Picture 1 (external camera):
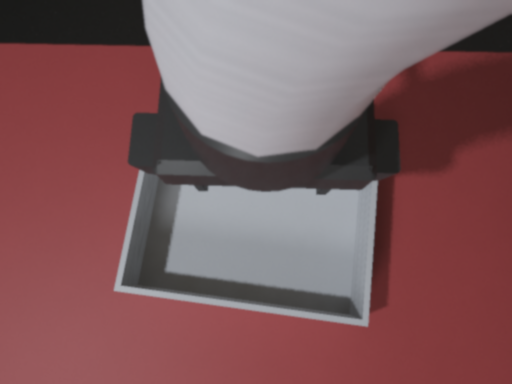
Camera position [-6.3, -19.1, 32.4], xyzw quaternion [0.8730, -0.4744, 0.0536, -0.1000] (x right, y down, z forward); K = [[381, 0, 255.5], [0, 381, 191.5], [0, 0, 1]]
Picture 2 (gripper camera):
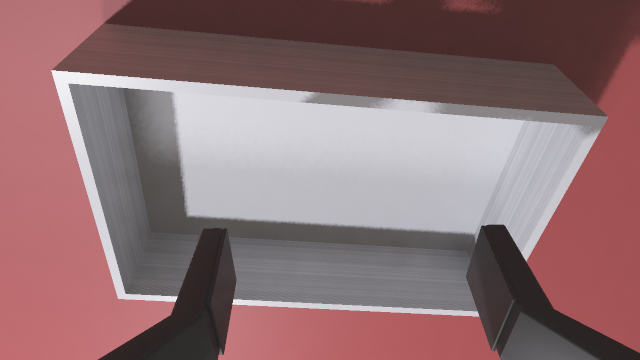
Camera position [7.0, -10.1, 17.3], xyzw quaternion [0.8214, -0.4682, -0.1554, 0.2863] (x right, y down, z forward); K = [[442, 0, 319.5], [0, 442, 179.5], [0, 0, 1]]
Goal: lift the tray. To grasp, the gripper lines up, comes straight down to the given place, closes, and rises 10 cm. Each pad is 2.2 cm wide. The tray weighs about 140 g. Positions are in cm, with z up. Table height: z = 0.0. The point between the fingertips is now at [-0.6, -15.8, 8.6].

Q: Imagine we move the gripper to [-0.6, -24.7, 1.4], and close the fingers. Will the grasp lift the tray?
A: Yes.

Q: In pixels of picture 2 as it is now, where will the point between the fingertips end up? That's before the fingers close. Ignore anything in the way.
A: [496, 203]
